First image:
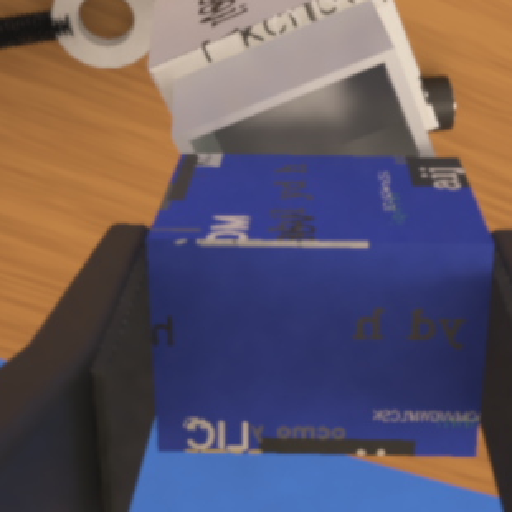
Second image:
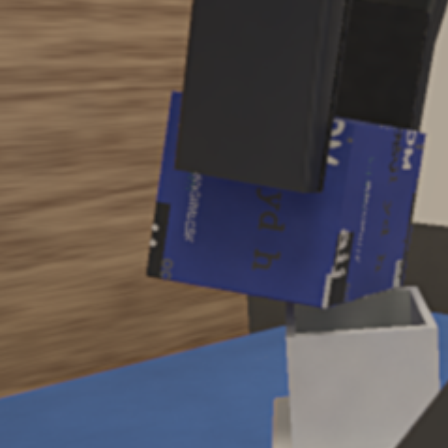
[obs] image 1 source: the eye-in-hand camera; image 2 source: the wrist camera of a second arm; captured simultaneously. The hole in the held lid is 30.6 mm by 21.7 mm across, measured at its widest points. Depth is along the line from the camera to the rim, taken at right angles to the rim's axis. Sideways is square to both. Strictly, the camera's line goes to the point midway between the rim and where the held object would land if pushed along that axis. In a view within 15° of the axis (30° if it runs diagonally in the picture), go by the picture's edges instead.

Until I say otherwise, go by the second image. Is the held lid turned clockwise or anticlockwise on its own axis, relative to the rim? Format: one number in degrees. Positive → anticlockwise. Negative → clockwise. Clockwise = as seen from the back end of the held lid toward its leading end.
-22
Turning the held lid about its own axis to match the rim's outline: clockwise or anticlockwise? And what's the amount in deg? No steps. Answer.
22 deg anticlockwise
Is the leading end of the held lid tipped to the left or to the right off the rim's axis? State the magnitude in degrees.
11 deg left
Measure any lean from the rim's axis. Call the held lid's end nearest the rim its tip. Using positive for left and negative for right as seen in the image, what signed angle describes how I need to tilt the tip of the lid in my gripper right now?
-11°
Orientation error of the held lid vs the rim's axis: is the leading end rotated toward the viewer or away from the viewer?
Toward
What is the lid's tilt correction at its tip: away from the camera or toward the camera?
The tip needs 3° away from the camera.
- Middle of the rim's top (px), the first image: x=312, y=159
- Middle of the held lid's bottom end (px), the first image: x=318, y=246
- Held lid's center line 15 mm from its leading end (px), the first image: x=318, y=304
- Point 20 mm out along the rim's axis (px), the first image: x=333, y=250
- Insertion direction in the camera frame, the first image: [-0.10, -0.48, 0.87]
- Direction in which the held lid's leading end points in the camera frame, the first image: [0.02, -0.34, 0.94]
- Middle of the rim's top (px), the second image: x=357, y=309
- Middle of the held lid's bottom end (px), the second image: x=285, y=282
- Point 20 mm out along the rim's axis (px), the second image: x=351, y=175
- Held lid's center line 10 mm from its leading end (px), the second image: x=295, y=215
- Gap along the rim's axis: 4 mm
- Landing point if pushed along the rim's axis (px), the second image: x=287, y=308
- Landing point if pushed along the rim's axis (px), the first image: x=314, y=229
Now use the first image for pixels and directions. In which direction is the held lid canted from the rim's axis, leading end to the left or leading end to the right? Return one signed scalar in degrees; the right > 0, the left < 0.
5
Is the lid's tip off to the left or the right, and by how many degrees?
The right, 5°
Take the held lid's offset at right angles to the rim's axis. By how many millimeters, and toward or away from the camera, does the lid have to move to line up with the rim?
10 mm toward the camera.
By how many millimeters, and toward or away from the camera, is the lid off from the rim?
10 mm away from the camera.
